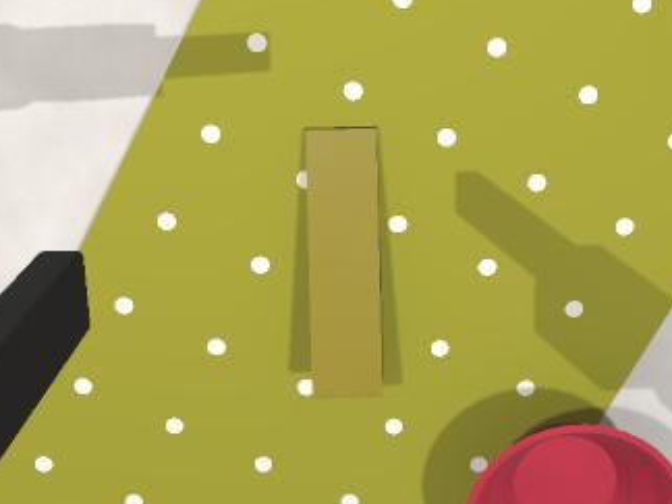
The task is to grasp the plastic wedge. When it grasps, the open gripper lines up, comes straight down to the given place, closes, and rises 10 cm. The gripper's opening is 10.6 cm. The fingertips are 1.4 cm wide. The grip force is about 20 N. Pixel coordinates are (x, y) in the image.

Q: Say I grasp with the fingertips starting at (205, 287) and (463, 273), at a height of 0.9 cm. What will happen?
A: It's held firmly, and lifts cleanly.
